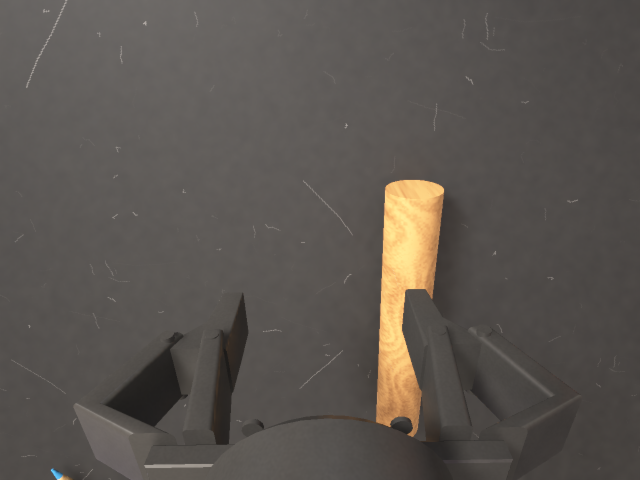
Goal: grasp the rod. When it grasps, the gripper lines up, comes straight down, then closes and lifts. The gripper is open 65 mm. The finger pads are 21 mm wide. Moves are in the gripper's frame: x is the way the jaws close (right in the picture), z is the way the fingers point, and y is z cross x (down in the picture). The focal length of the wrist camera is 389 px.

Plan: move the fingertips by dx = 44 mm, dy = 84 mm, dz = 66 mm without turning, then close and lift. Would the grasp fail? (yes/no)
no
